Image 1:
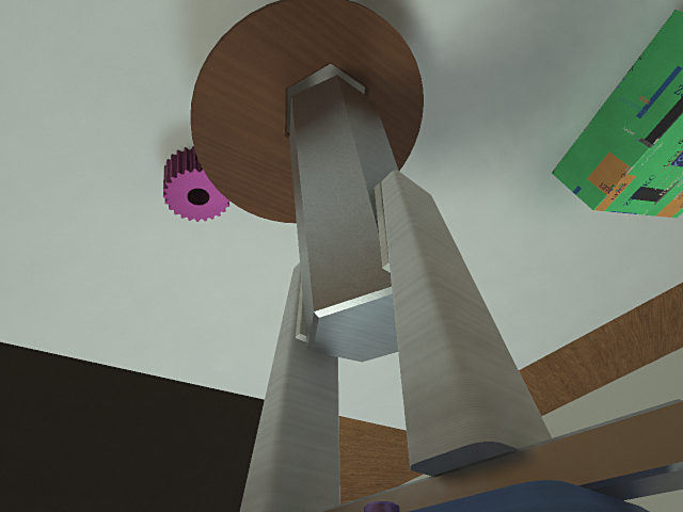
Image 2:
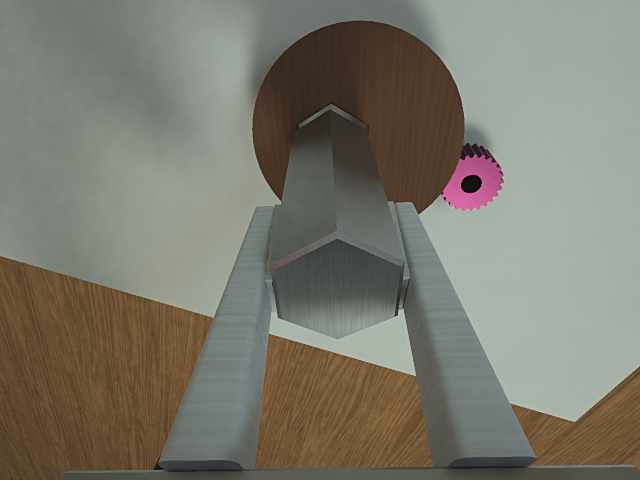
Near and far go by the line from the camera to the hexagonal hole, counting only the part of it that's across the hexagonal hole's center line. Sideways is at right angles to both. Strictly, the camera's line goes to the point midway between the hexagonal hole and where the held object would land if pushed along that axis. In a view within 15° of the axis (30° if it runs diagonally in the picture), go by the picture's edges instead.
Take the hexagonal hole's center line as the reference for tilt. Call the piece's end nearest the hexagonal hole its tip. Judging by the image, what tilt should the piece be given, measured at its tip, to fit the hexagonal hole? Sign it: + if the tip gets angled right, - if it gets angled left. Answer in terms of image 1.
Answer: -9°
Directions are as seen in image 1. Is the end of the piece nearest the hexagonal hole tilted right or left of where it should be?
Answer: right
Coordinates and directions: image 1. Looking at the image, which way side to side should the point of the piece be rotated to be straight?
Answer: Left
